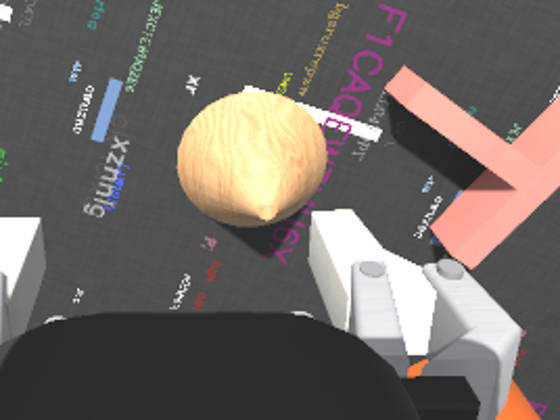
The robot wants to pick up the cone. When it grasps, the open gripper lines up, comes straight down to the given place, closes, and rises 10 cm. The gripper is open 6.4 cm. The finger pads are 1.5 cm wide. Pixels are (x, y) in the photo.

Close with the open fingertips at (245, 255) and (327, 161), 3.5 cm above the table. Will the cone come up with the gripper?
No
